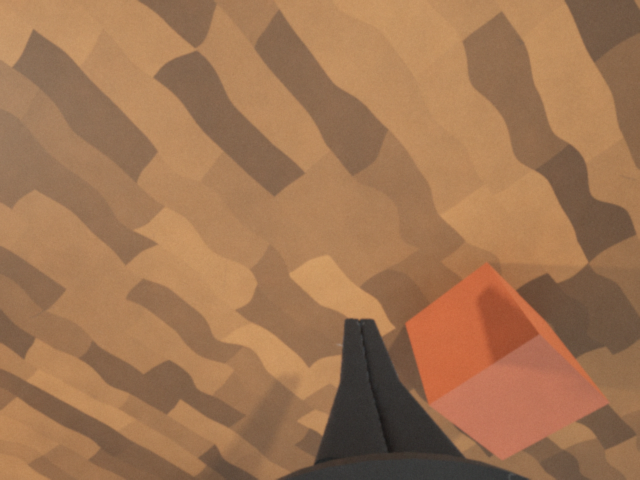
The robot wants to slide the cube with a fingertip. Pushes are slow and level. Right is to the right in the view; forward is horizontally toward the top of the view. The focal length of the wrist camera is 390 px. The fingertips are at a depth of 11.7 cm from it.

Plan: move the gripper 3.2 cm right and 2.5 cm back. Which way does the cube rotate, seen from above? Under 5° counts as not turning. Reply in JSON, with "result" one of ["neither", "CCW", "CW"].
{"result": "CCW"}

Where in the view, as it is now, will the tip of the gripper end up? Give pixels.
[452, 384]

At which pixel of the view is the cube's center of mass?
[494, 357]

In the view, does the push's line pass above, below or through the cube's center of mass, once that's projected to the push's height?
Below it

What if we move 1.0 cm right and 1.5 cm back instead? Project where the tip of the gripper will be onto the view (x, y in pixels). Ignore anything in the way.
[387, 360]

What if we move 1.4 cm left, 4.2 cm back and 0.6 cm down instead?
[313, 402]

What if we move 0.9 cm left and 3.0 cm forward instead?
[332, 233]

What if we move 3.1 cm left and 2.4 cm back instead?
[261, 380]

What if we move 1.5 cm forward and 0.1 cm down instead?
[361, 279]

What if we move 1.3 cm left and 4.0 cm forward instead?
[313, 199]

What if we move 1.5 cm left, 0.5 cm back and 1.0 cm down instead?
[310, 316]

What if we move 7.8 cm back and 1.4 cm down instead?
[348, 447]
